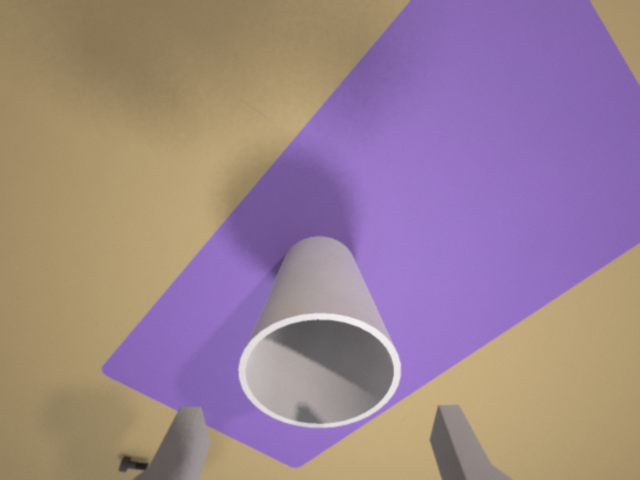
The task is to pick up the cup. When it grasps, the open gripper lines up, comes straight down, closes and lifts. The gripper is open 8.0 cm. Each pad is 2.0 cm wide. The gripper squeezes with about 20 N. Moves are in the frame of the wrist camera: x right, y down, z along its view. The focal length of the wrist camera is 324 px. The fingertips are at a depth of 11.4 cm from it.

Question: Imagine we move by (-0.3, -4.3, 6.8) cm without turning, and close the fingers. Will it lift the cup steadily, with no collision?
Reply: No

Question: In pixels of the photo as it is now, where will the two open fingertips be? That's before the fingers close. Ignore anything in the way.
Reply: (243, 280) and (386, 279)

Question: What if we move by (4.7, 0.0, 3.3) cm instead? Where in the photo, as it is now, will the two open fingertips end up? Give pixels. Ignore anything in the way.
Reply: (336, 384) and (513, 382)

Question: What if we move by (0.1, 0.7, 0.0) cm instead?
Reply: (209, 445) and (437, 443)

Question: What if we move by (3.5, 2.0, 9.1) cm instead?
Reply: (311, 375) and (438, 374)

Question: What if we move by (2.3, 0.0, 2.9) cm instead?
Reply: (282, 388) and (463, 386)
